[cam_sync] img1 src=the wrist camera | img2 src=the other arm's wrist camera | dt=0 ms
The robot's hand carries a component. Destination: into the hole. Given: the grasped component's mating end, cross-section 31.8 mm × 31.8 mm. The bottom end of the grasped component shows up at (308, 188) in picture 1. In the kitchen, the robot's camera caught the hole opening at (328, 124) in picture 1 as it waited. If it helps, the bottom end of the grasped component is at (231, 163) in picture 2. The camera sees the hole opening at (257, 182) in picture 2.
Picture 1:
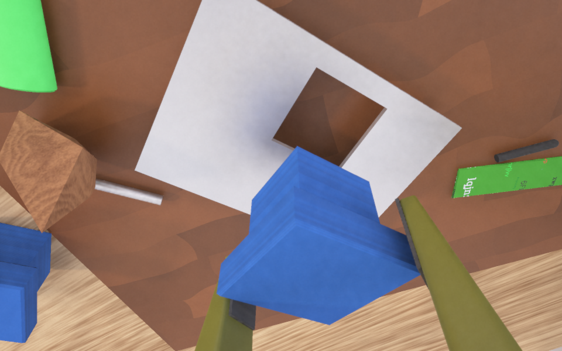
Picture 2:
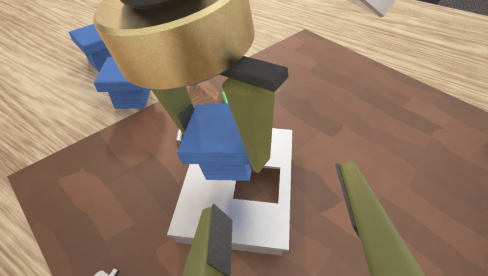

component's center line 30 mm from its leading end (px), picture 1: (314, 257)
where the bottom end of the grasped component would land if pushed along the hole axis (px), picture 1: (302, 160)
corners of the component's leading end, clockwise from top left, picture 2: (217, 148), (254, 147), (248, 180), (208, 179)
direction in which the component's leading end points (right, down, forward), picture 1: [0.00, -0.70, 0.71]
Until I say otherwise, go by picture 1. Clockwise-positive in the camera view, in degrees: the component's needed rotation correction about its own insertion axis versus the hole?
-2°
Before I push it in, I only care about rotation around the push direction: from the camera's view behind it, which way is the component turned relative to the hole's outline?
Clockwise
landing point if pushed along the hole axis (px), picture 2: (232, 179)
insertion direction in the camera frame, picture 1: [-0.06, -0.56, 0.83]
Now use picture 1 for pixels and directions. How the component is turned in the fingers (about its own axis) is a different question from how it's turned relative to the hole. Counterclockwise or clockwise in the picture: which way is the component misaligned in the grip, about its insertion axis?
counterclockwise
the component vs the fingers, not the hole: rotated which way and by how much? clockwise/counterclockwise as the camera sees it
counterclockwise, 29°
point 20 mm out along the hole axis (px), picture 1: (338, 149)
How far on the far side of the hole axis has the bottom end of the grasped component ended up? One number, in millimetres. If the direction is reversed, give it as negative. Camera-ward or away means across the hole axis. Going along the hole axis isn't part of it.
12.9
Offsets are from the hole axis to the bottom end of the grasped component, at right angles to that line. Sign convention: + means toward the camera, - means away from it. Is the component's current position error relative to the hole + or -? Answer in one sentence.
The error is -.
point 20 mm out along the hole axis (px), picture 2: (258, 166)
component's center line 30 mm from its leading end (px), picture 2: (221, 135)
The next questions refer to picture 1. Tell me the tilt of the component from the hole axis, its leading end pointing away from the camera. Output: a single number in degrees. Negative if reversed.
-9
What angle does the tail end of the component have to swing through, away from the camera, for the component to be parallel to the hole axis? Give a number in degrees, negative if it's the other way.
-9
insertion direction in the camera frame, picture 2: [0.00, 0.69, 0.72]
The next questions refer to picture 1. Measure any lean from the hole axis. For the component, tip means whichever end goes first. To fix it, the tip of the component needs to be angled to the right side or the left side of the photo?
It needs to be angled to the left side.
